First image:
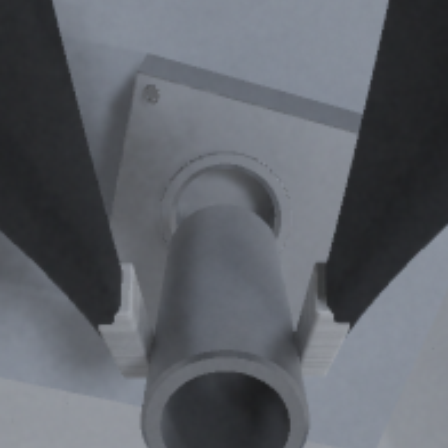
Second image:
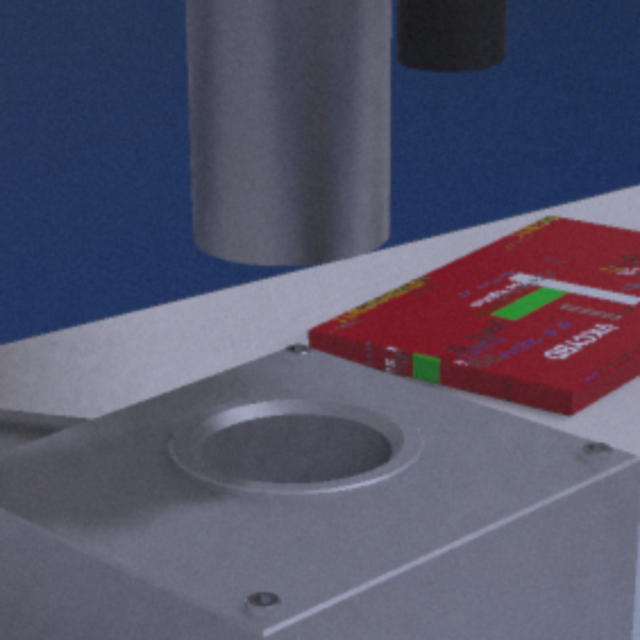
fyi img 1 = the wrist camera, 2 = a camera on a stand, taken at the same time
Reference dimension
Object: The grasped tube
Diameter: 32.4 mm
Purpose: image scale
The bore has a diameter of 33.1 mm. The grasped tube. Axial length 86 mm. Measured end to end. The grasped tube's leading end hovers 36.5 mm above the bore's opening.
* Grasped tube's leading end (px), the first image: (223, 259)
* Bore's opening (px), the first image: (225, 220)
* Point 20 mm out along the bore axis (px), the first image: (226, 241)
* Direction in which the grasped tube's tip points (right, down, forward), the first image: [-0.02, -0.53, 0.85]
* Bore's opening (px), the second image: (295, 439)
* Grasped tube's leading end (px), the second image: (291, 235)
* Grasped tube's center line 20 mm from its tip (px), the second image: (289, 116)
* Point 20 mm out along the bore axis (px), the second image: (294, 330)
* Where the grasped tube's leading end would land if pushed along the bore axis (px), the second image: (293, 437)
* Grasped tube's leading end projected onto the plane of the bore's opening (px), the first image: (223, 218)

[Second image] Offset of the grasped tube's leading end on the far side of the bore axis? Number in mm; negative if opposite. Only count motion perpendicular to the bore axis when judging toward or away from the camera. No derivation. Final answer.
1

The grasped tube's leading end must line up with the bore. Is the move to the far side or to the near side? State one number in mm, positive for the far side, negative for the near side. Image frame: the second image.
-1
